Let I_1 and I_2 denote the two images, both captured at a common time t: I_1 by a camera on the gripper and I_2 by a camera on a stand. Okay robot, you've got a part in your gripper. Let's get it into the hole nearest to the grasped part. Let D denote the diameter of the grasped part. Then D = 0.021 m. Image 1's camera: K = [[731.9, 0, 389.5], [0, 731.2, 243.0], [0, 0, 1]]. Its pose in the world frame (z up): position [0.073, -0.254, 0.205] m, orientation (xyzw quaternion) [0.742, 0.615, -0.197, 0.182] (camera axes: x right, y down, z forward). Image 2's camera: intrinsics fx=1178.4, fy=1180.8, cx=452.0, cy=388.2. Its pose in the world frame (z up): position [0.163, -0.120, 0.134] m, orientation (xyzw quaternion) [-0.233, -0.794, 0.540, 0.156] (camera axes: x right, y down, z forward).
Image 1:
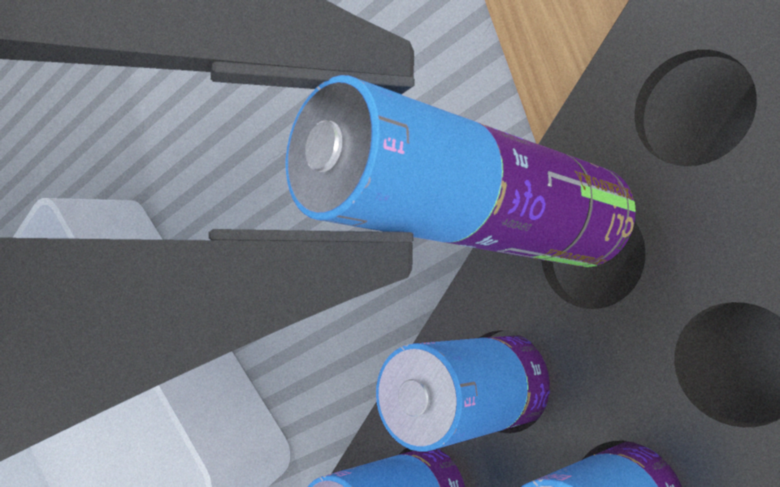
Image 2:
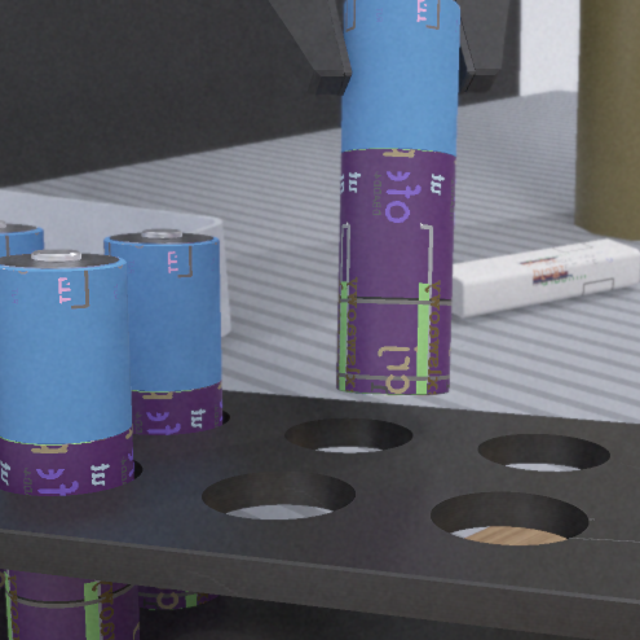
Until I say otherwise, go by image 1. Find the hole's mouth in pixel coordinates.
(590, 254)

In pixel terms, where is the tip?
(589, 217)

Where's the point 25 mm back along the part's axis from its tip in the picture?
(516, 197)

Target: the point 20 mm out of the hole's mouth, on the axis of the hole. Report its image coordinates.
(550, 249)

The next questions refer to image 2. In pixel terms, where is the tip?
(392, 391)

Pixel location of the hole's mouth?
(349, 434)

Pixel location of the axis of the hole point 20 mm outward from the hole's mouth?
(350, 328)

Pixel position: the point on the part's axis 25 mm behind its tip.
(396, 255)

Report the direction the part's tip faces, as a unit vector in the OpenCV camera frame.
[-0.03, 1.00, 0.07]

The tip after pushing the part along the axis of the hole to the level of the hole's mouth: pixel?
(392, 435)

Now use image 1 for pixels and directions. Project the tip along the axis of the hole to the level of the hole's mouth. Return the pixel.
(604, 220)

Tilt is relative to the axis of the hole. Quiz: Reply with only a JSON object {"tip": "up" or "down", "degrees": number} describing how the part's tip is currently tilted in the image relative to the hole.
{"tip": "down", "degrees": 2}

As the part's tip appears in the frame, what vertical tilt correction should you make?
Tip tilted up

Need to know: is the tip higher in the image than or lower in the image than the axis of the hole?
Higher

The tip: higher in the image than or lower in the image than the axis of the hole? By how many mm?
7.8 mm higher

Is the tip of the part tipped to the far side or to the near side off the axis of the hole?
Near side

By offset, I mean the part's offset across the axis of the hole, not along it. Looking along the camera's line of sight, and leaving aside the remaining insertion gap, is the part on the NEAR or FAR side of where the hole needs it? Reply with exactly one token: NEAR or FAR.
NEAR

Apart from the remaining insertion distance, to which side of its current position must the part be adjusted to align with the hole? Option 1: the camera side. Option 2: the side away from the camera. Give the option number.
2
